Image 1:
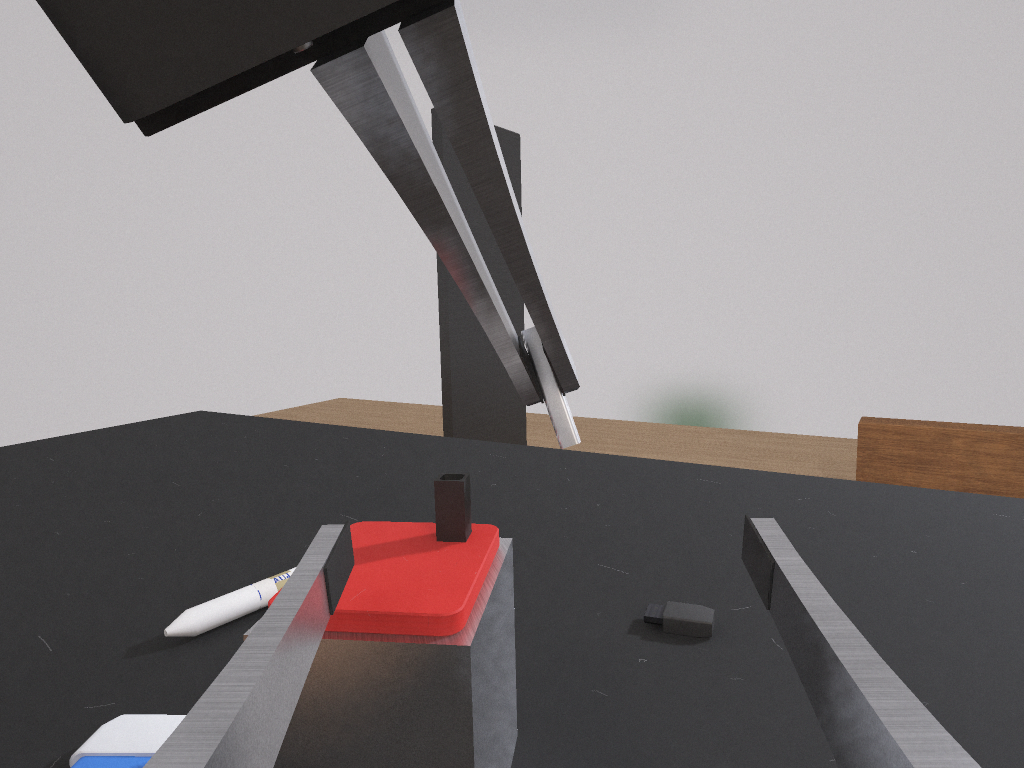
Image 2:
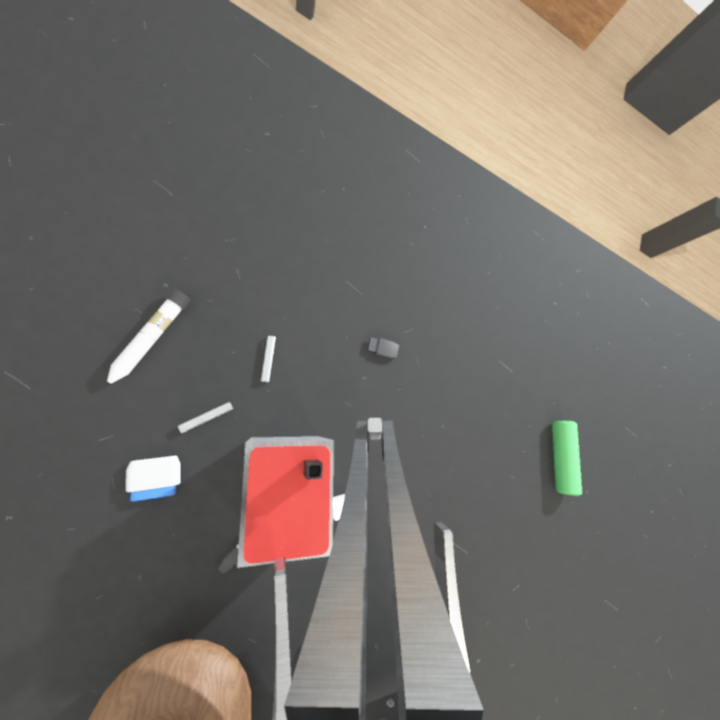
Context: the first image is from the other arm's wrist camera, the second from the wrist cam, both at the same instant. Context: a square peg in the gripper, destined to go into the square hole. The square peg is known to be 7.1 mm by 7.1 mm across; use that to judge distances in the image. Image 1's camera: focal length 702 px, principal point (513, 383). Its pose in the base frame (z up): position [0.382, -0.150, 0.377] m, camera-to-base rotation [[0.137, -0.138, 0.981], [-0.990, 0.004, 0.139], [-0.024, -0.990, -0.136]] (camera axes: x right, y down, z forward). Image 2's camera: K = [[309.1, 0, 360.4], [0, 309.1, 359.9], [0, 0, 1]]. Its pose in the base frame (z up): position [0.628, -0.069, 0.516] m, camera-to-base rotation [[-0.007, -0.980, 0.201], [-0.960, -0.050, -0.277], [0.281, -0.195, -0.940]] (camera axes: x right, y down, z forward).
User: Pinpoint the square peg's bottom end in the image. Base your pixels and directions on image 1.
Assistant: (570, 445)
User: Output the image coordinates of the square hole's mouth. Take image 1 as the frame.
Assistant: (452, 477)
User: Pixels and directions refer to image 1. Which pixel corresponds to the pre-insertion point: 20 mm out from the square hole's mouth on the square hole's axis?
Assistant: (450, 416)
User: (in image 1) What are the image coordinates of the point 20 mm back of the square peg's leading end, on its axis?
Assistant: (552, 391)
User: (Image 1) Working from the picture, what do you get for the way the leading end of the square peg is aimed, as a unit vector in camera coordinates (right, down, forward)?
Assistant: [0.32, 0.95, -0.05]
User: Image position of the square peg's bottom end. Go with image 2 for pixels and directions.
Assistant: (375, 433)
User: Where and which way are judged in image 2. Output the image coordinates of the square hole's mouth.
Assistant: (314, 471)
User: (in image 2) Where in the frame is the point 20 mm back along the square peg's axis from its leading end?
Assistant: (375, 430)
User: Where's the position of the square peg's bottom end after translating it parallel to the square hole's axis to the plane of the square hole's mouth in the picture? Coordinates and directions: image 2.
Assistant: (372, 433)
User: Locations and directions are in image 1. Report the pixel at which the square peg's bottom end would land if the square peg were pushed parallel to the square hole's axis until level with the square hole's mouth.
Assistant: (571, 461)
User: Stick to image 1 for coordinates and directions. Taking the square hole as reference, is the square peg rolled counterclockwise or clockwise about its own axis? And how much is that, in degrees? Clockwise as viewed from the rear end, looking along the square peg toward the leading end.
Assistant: 1° clockwise
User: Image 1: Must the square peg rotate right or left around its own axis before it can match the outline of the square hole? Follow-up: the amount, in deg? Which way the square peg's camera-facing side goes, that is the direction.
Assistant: 1° right
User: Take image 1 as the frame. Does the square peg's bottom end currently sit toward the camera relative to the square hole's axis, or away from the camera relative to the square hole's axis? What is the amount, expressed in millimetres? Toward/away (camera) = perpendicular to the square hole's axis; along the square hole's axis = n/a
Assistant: 16.4 mm away
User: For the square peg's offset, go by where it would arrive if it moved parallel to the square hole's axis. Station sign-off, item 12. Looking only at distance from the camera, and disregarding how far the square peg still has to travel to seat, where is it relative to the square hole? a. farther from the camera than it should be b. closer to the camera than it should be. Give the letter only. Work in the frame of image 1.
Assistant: a
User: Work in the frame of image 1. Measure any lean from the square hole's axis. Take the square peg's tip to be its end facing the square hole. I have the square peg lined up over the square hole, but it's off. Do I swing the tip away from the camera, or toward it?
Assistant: Away from the camera.
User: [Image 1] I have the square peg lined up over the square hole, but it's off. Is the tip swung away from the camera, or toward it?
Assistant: Toward the camera.
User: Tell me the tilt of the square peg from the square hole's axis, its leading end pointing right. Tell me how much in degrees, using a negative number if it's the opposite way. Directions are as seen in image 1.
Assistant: 17
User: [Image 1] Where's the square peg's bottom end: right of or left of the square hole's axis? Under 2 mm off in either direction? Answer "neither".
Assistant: Right
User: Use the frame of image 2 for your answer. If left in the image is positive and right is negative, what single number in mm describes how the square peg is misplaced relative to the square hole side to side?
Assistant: -37.3 mm
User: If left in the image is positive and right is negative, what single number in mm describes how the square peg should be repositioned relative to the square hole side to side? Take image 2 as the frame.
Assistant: +37.3 mm
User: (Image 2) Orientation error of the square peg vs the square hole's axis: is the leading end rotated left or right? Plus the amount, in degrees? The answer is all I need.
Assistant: 19° right
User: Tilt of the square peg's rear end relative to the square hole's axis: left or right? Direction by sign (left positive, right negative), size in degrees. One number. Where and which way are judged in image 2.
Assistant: 19
